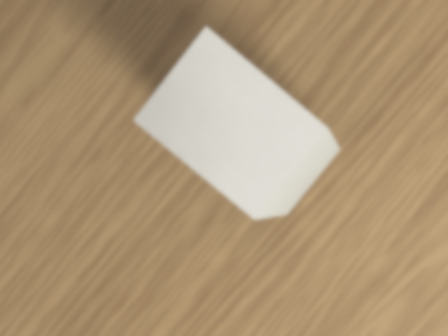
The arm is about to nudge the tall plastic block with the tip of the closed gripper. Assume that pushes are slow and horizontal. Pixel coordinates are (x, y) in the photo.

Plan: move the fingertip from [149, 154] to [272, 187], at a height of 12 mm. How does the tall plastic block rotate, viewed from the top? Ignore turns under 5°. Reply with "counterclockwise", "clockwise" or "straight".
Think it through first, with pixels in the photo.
In the photo, it goes mostly right.
The center of mass is at [253, 137]. Projected to the push's height, it's at [265, 143].
The push's line passes below the center of mass.
Pushing right, below the center of mass, turns it counterclockwise.
Answer: counterclockwise
